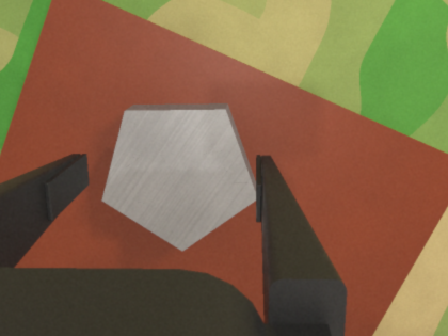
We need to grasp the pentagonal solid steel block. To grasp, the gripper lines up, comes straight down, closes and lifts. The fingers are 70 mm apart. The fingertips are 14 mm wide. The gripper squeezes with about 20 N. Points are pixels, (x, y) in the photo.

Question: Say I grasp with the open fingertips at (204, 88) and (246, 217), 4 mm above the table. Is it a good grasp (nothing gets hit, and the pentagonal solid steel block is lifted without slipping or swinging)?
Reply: Yes.
